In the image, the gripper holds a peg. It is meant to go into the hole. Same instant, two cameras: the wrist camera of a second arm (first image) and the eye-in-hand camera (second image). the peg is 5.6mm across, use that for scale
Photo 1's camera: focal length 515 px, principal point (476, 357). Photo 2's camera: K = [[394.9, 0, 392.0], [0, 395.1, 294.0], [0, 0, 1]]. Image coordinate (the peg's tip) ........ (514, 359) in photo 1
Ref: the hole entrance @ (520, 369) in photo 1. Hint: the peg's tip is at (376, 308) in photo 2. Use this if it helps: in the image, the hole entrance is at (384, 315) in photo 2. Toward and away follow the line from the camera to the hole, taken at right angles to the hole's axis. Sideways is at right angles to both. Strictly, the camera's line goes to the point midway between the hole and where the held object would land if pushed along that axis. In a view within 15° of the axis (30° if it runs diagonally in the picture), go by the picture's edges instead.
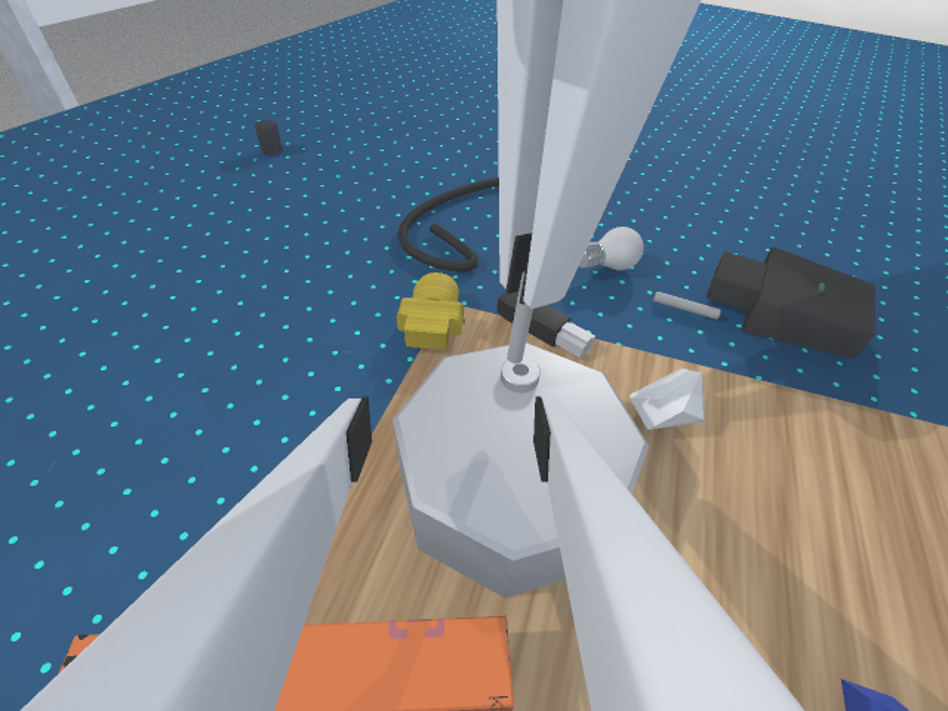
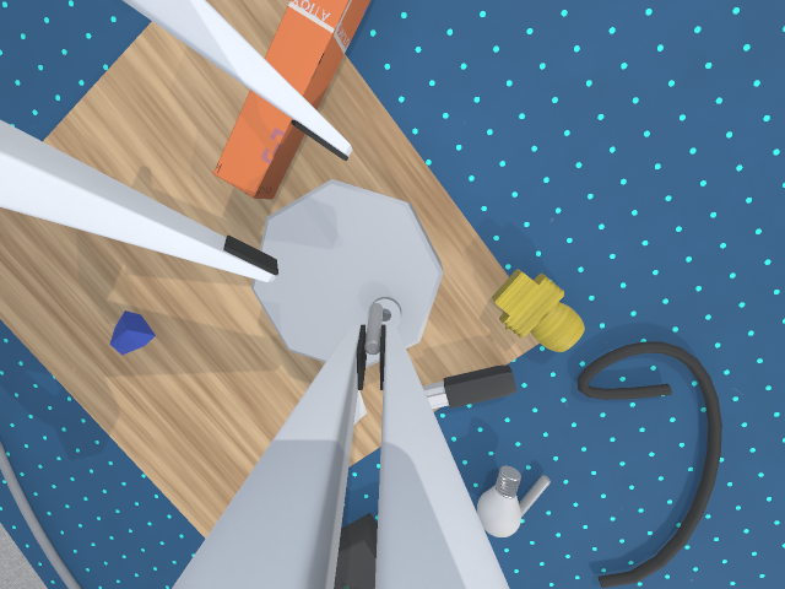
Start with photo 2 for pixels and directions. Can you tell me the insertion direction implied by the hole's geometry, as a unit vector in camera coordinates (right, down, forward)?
[0.09, -0.21, 0.97]

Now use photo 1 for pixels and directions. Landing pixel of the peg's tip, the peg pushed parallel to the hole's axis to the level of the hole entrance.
(511, 379)

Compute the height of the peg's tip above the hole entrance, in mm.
10.9 mm

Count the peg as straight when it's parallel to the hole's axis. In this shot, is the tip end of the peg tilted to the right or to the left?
It's tilted to the left.

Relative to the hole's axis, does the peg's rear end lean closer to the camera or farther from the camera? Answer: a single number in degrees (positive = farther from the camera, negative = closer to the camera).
10

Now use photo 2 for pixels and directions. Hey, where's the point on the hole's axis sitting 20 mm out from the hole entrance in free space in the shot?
(378, 328)

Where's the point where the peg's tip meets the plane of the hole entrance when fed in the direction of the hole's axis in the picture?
(379, 302)

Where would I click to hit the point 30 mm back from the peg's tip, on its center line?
(373, 342)

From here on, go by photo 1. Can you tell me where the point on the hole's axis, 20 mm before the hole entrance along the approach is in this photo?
(526, 331)

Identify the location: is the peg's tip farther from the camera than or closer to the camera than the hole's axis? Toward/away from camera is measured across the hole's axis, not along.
Closer

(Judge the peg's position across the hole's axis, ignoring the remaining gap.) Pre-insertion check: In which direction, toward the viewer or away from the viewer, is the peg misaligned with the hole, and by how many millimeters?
Toward the viewer, 5.6 mm

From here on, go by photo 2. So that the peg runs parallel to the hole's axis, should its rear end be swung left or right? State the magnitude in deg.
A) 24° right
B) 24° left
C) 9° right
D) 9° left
D

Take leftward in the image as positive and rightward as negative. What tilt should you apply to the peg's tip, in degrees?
-9°
